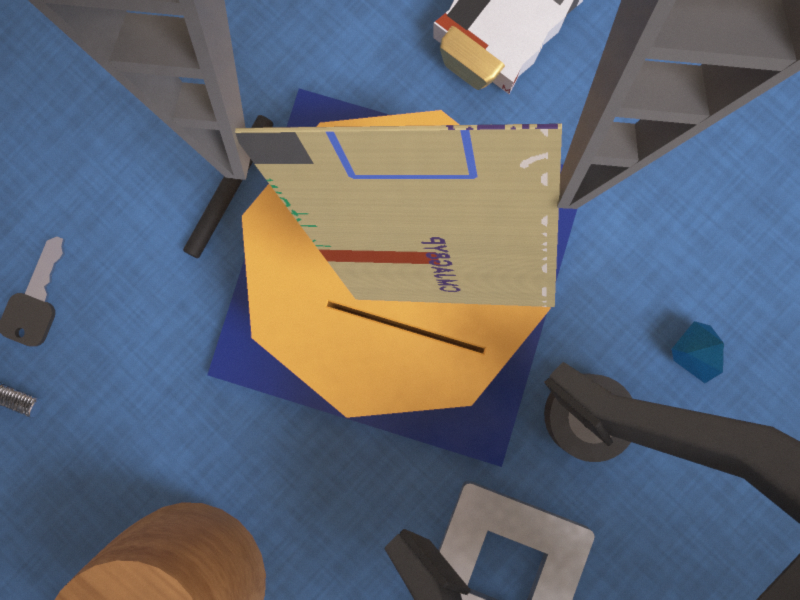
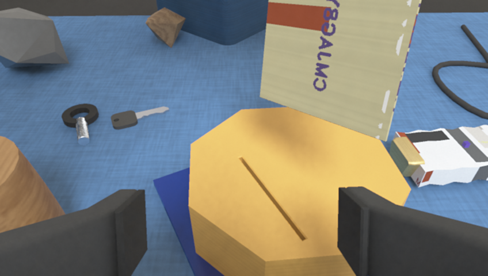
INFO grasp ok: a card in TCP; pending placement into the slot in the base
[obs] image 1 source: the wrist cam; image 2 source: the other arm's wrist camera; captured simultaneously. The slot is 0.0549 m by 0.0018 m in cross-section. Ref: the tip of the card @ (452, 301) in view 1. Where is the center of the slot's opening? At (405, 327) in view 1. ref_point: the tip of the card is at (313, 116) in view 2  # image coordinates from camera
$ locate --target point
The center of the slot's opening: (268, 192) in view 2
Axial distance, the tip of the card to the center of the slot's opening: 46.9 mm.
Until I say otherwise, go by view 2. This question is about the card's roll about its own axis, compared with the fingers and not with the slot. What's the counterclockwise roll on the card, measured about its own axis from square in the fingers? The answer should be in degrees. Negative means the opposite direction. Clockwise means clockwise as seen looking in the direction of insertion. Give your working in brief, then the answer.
Across its tip, its midline runs from (262, 97) to (381, 140)
Square in the fingers, that would run from (261, 98) to (382, 139)
So it's rolled about 1° clockwise
Answer: -1
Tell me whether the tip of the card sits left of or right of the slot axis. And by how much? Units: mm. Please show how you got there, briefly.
Tip at (313, 116), slot at (268, 192)
Gap along the axis ≈ 46.9 mm
Pushed straight in, it lands at (300, 203)
Its miss has a component of 32.6 px right
Scale that way ≈ 2.27 px/mm
Offset = 32.6 / 2.27 = 14.4 mm
Answer: right, 14.4 mm
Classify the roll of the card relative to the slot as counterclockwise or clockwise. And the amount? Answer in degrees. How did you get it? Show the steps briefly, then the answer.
Across its tip, its midline runs from (262, 97) to (381, 140)
Matched to the slot, that would run from (273, 96) to (369, 143)
So it's rolled about 13° counterclockwise
Answer: counterclockwise, 13 degrees
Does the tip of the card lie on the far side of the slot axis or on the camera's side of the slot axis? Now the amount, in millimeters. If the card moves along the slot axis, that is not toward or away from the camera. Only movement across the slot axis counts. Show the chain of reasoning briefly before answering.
Tip at (313, 116), slot at (268, 192)
Gap along the axis ≈ 46.9 mm
Pushed straight in, it lands at (300, 203)
Its miss has a component of 6.4 px towards the camera
Scale that way ≈ 1.71 px/mm
Offset = 6.4 / 1.71 = 3.7 mm
Answer: camera's side, 3.7 mm
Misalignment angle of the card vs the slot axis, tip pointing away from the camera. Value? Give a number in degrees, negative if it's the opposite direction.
-18
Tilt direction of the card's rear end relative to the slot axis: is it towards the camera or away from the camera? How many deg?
away, 18 degrees
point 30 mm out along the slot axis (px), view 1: (402, 323)
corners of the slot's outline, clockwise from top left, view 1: (329, 301), (483, 348), (481, 353), (327, 306)
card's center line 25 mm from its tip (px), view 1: (440, 268)
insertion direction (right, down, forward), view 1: [0.03, 0.07, 1.00]
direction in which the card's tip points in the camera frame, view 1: [0.18, 0.32, 0.93]
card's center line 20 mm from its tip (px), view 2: (322, 58)
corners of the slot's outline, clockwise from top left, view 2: (239, 157), (242, 156), (305, 237), (301, 239)
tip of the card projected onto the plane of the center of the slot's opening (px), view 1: (446, 311)
